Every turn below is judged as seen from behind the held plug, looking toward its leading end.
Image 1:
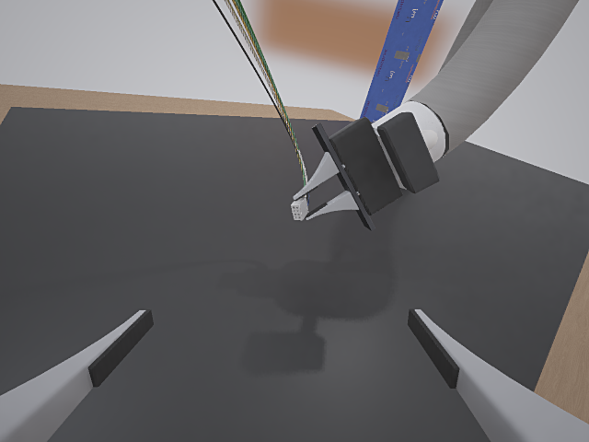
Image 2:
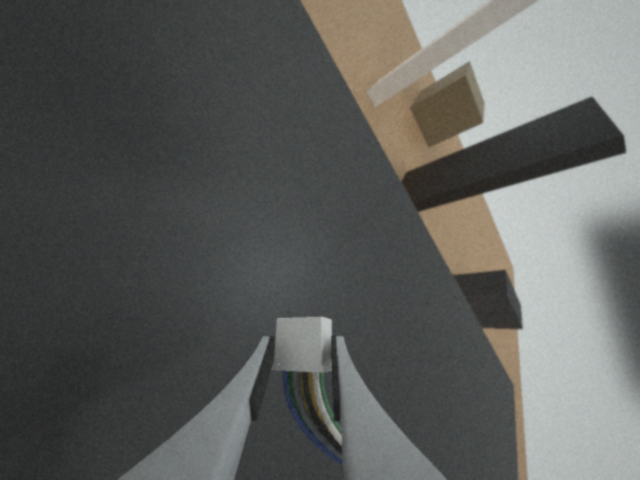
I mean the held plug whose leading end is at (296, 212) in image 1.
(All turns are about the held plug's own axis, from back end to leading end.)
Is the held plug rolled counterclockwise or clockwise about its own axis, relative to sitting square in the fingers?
Counterclockwise
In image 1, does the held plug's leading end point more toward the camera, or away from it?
Toward
